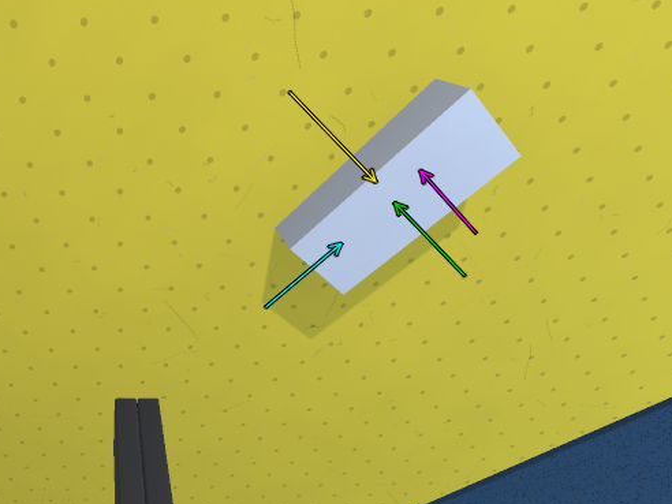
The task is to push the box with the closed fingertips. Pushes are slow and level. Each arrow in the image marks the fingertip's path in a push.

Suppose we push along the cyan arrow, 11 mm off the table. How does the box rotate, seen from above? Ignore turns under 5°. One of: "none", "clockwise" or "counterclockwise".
none
